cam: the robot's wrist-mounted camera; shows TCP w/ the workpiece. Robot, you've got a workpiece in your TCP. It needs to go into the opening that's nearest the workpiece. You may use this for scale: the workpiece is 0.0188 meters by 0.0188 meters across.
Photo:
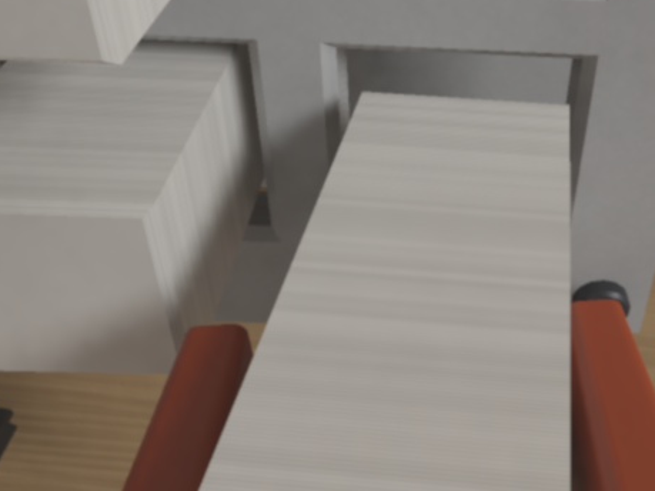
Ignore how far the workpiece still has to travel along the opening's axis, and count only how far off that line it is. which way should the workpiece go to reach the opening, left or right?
left
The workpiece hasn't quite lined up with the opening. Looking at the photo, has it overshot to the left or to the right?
It has overshot to the right.
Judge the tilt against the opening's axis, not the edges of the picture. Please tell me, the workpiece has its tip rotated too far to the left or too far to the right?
Too far to the right.
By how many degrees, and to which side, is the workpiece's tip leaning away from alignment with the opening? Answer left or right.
6 degrees, right
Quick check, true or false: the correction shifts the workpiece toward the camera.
True
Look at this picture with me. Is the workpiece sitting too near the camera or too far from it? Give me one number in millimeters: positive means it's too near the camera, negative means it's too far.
-1.0 mm
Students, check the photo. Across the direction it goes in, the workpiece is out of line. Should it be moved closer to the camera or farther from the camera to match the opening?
Closer
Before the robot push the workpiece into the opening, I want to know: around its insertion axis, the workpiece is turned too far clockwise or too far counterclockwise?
Too far counterclockwise
